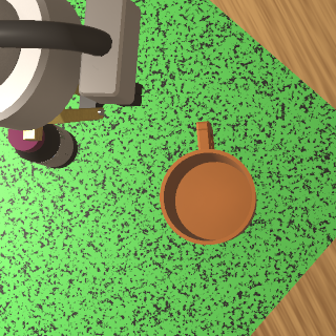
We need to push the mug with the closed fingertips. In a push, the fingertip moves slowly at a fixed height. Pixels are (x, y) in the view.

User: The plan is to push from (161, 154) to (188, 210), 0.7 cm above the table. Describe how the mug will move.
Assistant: It slides, and turns counterclockwise by about 35° (seen from above).
